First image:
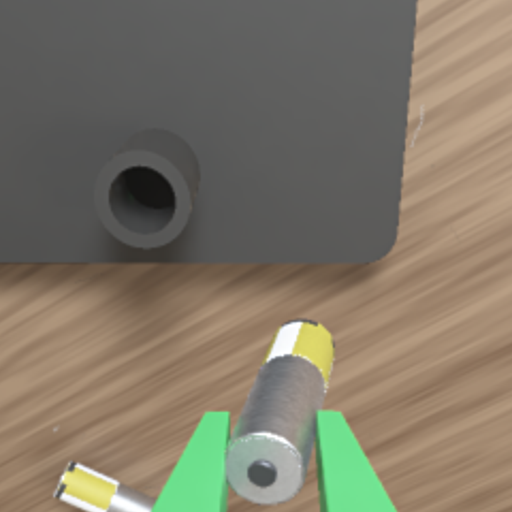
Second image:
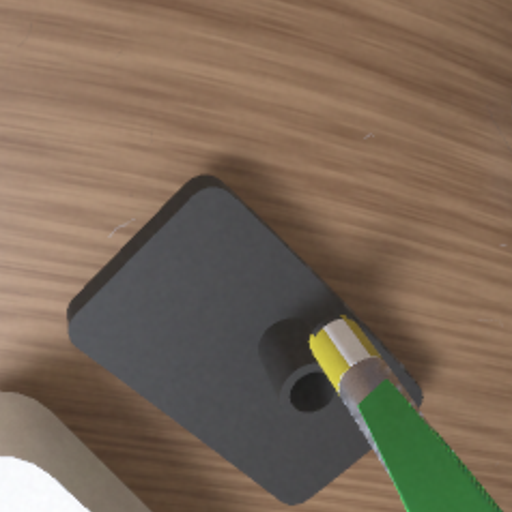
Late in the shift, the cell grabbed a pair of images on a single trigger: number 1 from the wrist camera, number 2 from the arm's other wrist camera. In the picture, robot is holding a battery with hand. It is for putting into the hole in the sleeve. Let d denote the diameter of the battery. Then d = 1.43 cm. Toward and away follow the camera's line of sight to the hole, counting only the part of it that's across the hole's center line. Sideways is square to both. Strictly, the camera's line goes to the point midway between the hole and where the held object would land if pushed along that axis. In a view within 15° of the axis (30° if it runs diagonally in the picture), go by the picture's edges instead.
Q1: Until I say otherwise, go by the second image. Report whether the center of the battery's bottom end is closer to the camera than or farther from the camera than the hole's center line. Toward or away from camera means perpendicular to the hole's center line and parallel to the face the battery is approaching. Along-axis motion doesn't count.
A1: Closer
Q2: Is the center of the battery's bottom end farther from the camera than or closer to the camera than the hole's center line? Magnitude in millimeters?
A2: Closer, 43 mm
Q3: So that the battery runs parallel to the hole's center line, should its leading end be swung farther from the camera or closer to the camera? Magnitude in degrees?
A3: Farther, 9 degrees
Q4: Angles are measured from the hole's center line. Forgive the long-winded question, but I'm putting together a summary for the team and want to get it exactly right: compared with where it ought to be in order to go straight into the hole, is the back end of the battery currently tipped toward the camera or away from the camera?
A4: Away
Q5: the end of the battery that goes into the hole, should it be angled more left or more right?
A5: right
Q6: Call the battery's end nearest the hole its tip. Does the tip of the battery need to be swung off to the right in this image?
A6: Yes.
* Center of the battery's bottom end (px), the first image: (303, 348)
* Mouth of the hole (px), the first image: (142, 200)
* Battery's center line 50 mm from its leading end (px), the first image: (262, 471)
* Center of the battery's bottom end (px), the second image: (332, 335)
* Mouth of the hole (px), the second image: (312, 392)
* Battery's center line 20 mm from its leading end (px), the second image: (365, 383)
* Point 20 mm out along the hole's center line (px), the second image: (331, 427)
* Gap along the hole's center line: 36 mm
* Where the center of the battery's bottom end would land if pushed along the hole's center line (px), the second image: (293, 276)
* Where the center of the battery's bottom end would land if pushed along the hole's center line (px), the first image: (298, 291)
